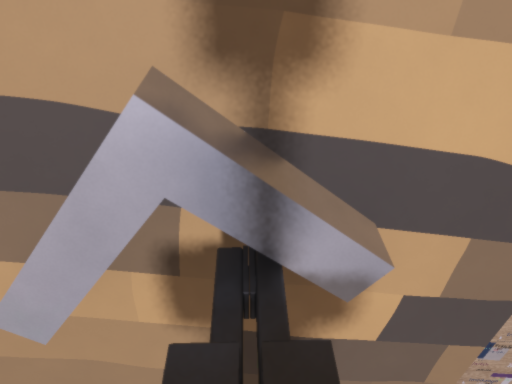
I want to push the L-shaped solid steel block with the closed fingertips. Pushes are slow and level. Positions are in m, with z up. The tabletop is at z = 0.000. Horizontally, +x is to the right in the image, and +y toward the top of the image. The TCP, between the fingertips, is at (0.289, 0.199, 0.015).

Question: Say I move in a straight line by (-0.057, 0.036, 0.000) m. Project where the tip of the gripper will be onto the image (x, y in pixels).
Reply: (87, 187)

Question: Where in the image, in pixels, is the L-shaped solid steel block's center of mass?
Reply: (170, 219)

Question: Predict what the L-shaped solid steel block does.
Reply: It slides along with almost no turn.
